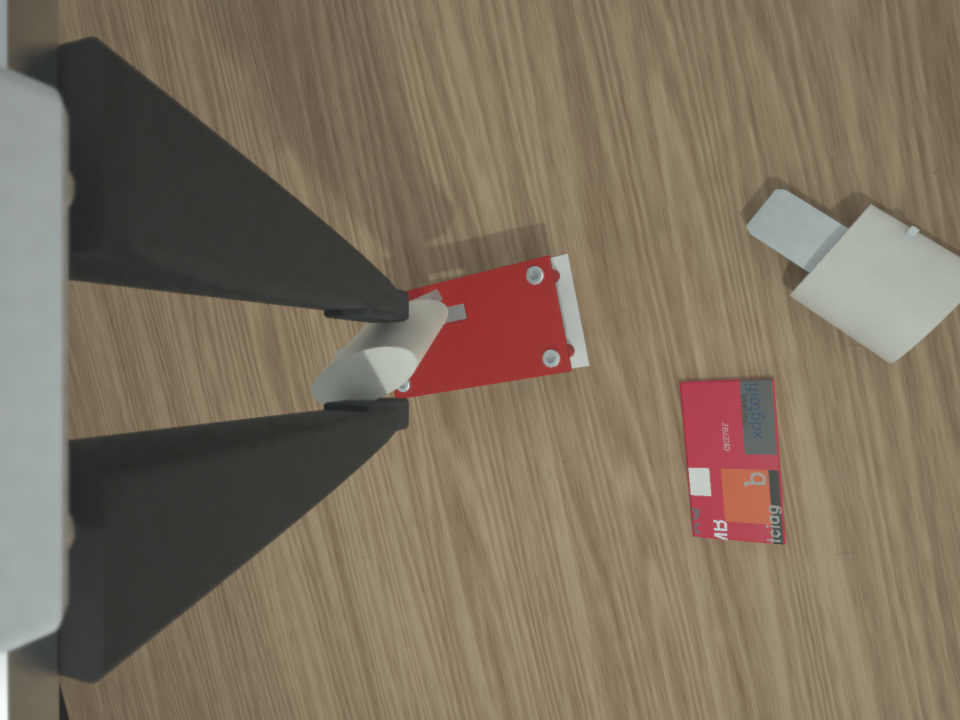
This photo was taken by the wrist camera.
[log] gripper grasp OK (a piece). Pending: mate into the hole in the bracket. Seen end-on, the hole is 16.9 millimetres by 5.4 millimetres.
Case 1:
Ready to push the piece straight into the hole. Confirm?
No. Tilt the piece's rear end 20 deg up in the image and 10 deg farther from the camera, pivoting on its tip. Roll it 9 deg clockwise, as seen from its rear end. Move the piece 5.9 mm down in the image and 1.1 mm farther from the camera. Then push it straight in.
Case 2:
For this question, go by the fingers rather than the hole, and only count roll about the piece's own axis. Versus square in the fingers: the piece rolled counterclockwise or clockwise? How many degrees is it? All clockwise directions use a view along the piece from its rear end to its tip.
counterclockwise, 22 deg
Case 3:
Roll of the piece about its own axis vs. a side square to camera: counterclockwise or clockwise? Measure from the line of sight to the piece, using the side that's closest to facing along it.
clockwise
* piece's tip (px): (422, 300)
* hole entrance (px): (443, 315)
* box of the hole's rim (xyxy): [421, 303, 465, 327]
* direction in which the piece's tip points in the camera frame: [0.18, -0.44, 0.88]
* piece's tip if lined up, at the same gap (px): (421, 318)
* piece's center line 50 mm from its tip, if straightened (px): (327, 305)
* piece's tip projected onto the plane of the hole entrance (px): (444, 298)
